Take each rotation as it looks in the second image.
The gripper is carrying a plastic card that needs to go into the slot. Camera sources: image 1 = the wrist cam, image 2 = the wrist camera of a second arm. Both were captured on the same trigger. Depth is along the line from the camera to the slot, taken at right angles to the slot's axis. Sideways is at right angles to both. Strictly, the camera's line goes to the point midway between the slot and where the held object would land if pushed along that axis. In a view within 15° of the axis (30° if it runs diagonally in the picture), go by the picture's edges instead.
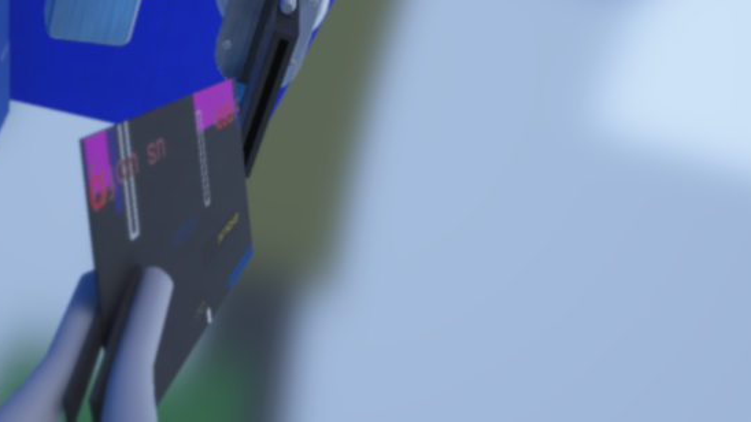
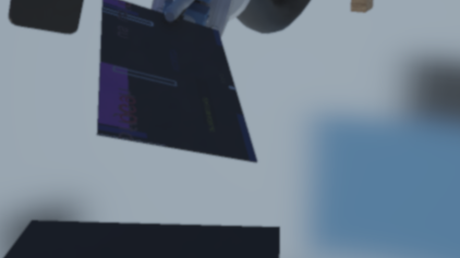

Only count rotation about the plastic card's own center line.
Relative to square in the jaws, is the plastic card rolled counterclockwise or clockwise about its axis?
Clockwise

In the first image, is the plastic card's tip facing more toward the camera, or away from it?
Away
